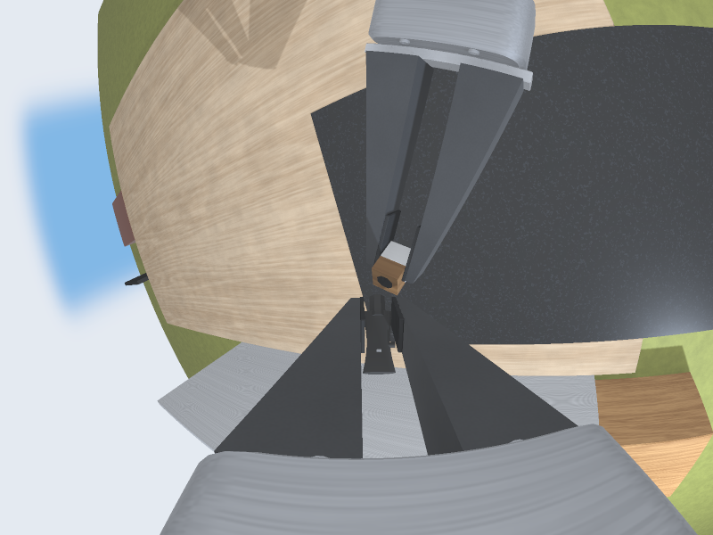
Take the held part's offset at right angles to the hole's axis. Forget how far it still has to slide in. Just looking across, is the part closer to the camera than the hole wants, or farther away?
farther away
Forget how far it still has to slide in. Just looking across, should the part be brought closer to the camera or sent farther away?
closer
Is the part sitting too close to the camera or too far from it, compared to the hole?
Too far
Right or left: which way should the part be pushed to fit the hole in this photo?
It should be pushed to the left.
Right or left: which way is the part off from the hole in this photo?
It's off to the right.
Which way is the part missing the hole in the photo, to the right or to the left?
It's missing it to the right.
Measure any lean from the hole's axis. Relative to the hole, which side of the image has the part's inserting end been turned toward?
Left
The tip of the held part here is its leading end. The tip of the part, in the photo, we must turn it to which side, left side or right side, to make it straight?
right
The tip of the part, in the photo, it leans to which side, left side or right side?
left
